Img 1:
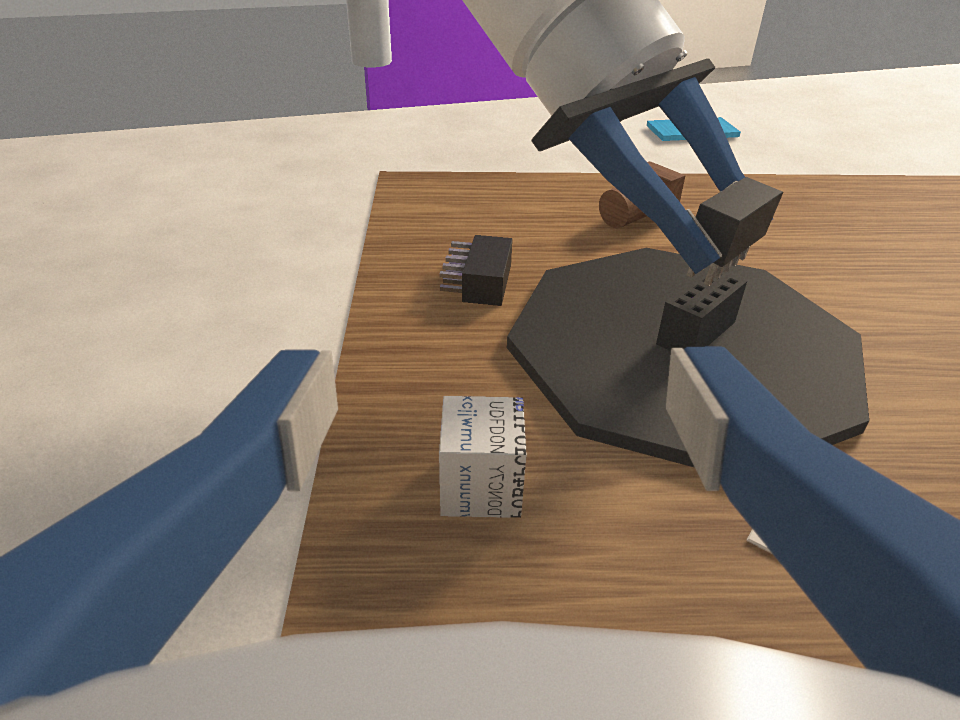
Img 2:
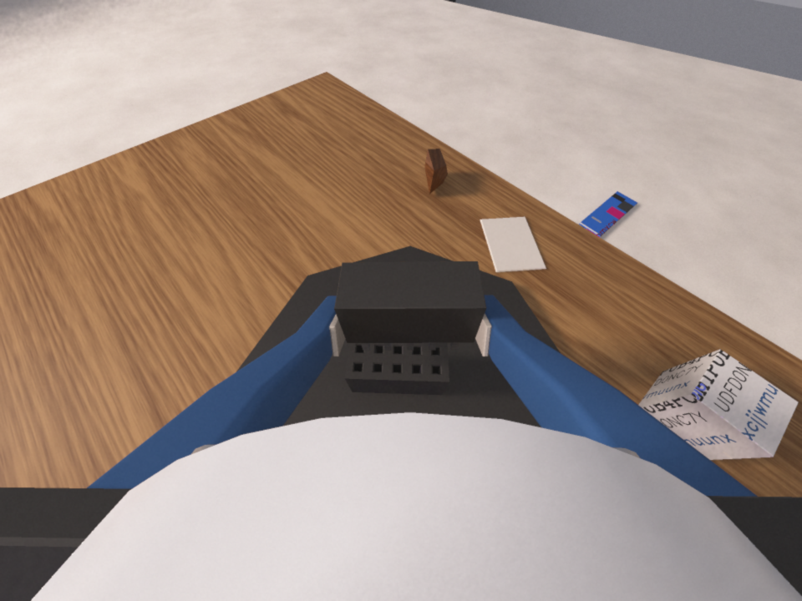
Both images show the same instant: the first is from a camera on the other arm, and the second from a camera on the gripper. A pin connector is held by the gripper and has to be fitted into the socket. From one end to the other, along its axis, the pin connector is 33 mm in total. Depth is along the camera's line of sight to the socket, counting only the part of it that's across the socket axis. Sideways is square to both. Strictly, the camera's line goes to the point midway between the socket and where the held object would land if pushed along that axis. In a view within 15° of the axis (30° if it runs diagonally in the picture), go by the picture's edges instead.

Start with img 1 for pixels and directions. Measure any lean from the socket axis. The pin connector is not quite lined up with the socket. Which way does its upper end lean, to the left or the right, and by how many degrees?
To the right, 6°

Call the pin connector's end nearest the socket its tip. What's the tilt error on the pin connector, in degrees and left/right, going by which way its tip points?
6° left

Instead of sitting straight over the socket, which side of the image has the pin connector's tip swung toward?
Left

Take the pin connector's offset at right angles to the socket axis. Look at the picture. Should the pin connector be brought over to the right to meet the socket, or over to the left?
left

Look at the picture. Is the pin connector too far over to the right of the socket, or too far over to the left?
right

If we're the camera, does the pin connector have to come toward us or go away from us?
away from us
